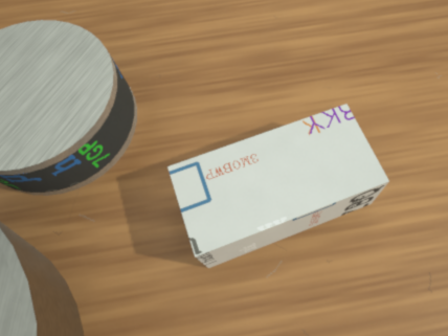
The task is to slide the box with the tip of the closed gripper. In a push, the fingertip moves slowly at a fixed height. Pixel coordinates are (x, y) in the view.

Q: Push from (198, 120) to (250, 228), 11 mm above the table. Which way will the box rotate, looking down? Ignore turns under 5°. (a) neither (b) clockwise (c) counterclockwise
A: c
